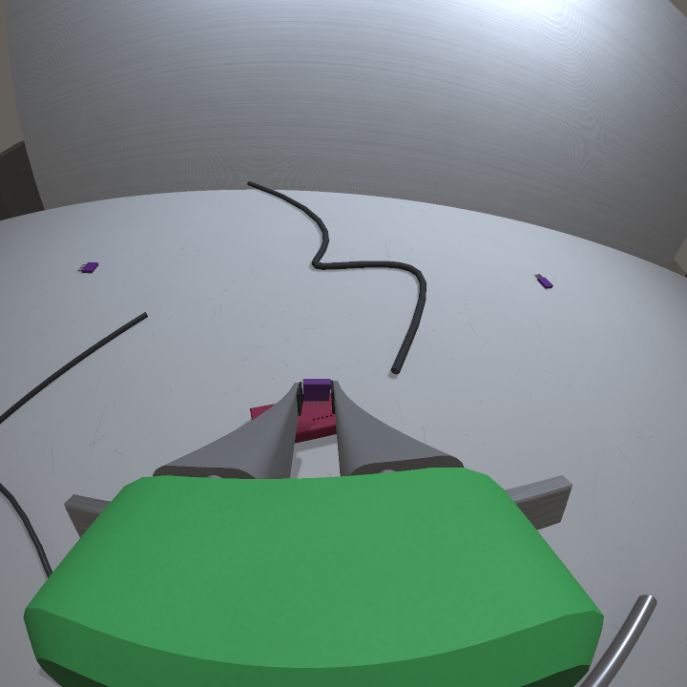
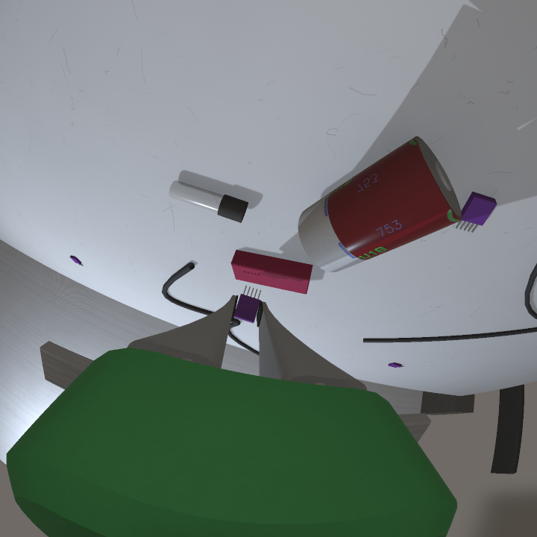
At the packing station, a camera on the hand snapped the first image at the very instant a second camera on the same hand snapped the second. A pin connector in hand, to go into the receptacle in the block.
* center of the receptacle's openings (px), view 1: [322, 417]
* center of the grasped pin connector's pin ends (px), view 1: [315, 405]
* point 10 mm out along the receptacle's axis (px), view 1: [323, 408]
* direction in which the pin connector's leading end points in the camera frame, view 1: [-0.10, 0.66, 0.75]
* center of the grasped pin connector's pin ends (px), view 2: [253, 287]
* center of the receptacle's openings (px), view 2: [251, 273]
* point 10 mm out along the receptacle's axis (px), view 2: [247, 285]
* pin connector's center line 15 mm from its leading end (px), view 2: [247, 307]
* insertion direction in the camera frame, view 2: [0.25, -0.84, 0.49]
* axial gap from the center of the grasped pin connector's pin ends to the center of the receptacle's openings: 8.8 mm
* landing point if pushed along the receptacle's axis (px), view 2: [257, 276]
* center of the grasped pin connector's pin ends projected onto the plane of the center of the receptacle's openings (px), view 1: [314, 413]
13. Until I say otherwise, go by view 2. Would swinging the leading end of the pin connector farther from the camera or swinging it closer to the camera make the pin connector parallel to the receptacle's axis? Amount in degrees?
0°
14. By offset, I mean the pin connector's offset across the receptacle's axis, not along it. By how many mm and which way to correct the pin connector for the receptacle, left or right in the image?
4.3 mm left
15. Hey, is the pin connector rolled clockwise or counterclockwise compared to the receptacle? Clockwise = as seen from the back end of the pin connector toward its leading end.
clockwise
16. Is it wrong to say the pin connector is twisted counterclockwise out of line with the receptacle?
Yes
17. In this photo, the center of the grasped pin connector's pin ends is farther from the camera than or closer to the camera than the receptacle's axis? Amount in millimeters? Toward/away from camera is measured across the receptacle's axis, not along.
2.7 mm farther
